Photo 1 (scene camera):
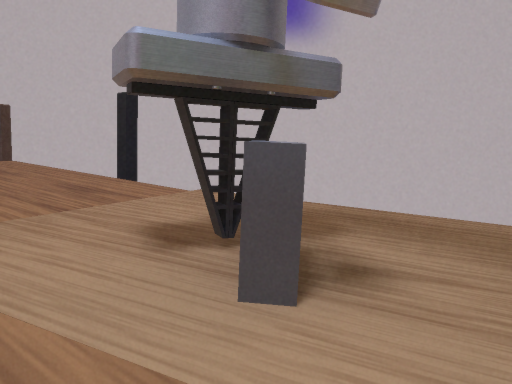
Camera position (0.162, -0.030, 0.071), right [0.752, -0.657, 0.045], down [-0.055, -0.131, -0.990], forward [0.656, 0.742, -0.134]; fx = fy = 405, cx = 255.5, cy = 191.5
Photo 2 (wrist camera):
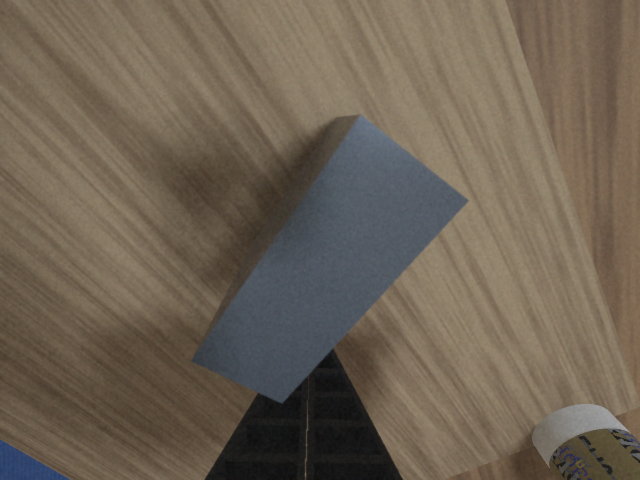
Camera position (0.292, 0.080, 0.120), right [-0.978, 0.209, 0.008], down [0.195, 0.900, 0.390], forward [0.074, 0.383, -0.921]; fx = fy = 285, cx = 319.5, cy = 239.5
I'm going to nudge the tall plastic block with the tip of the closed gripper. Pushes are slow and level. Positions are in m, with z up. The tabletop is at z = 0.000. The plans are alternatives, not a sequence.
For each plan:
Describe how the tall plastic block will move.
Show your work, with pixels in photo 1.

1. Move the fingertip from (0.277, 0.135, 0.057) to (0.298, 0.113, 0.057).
Center of mass: (275, 211)
Path: (211, 162) to (272, 165)
The push is 0.057 m up, and the edge of the base is 0.013 m past the center of mass.
Tipping takes table friction over about 0.2, and most tables have more.
Answer: It starts to tip over.

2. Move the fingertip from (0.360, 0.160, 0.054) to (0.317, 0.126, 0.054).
Center of mass: (275, 211)
Path: (292, 163) to (282, 168)
The line of the push goes through the center of mass.
That leaves almost no lever to turn it.
Answer: It slides along with almost no turn.
